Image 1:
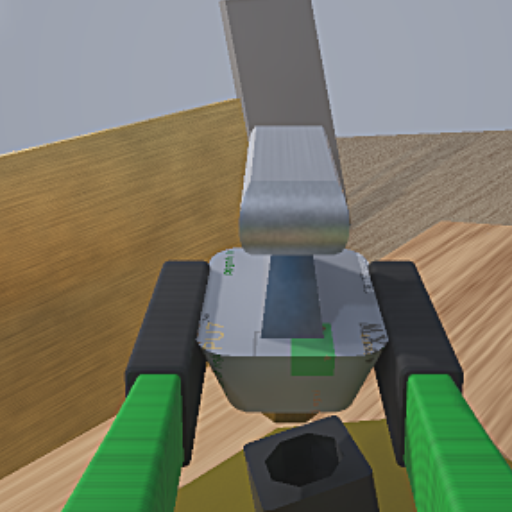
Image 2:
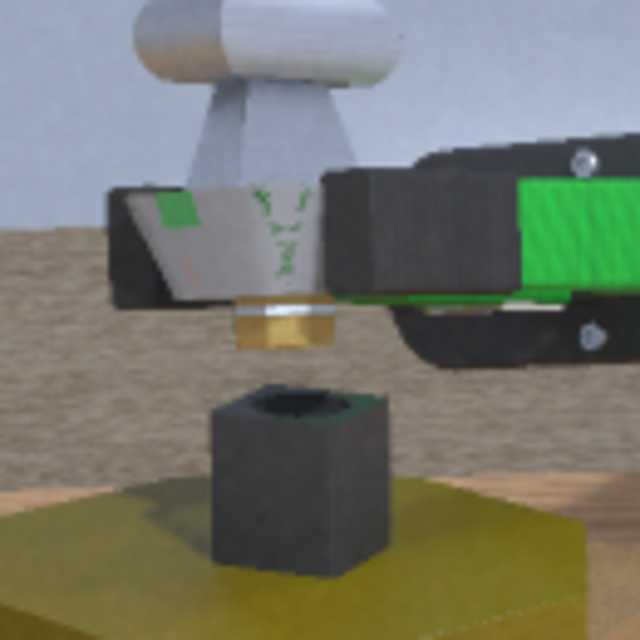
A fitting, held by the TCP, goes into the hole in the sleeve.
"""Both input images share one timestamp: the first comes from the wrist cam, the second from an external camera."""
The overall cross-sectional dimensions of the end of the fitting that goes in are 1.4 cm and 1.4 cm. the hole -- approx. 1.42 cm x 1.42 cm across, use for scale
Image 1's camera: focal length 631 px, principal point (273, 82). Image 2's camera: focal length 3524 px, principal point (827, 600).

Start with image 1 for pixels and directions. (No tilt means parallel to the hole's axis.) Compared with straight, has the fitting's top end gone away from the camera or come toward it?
Toward
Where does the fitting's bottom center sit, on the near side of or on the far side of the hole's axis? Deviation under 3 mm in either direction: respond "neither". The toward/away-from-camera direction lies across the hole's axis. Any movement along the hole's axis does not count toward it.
Far side
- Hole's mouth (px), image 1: (304, 458)
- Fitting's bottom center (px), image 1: (289, 398)
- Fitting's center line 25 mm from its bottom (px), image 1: (290, 281)
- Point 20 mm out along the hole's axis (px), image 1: (285, 356)
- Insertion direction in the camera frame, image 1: [0.18, 0.98, 0.05]
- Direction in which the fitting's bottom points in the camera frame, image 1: [0.00, 0.98, 0.20]
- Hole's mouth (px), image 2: (300, 404)
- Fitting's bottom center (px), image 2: (285, 348)
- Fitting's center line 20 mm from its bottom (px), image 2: (278, 210)
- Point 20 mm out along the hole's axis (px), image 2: (298, 271)
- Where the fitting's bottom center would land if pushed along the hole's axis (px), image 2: (286, 411)
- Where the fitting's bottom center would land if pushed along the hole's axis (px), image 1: (298, 444)
